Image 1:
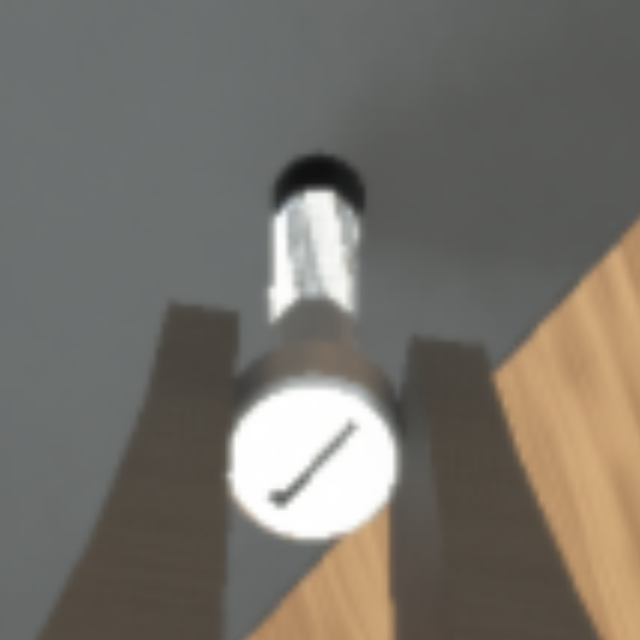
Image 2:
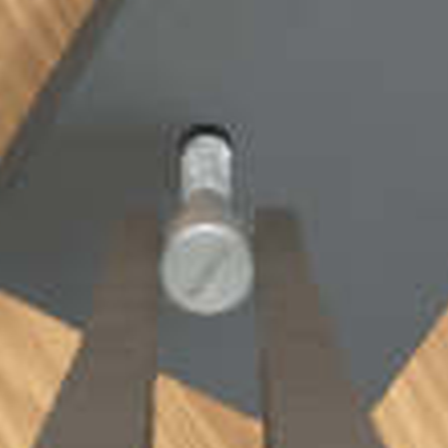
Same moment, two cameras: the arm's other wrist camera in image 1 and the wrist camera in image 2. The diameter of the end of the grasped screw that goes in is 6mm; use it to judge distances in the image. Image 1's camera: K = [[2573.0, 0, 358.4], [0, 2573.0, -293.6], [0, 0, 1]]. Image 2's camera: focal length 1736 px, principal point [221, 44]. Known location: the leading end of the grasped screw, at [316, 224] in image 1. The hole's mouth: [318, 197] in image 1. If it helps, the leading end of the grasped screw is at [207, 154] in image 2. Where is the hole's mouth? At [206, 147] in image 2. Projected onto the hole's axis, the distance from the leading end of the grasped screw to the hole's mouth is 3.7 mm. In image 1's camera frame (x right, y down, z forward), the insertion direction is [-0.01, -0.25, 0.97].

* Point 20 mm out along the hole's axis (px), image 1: [316, 324]
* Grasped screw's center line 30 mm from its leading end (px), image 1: [312, 436]
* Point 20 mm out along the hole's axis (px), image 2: [206, 212]
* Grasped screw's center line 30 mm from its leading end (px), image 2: [207, 259]
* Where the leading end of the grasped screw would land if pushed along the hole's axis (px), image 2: [206, 143]
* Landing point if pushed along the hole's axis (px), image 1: [316, 203]
